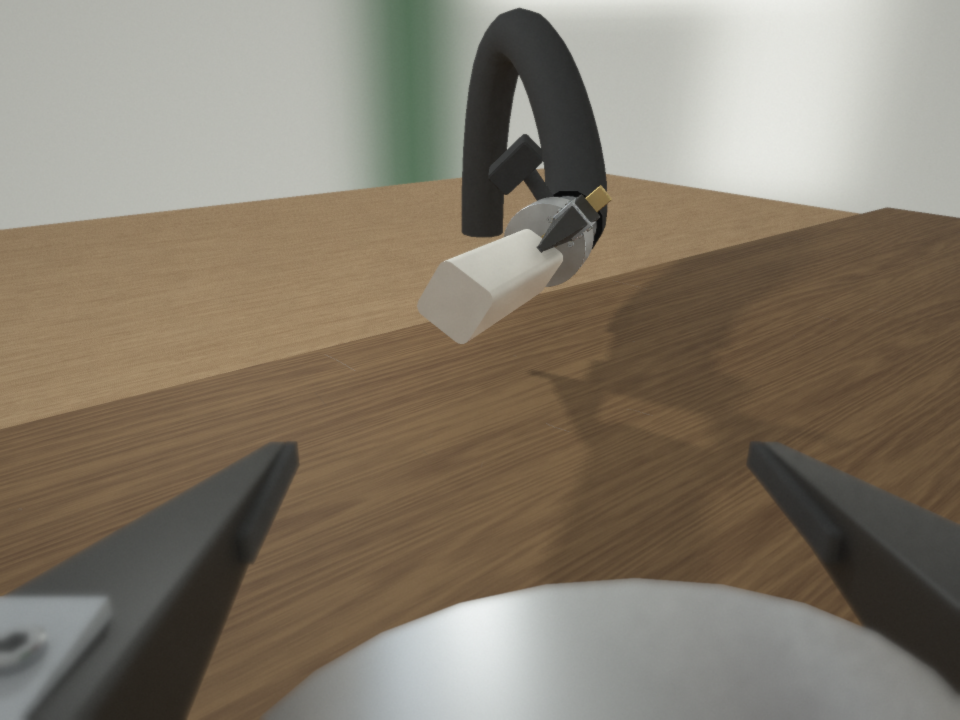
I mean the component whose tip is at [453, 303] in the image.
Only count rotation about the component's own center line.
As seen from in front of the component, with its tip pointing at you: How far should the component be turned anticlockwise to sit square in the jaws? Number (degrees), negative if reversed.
-15
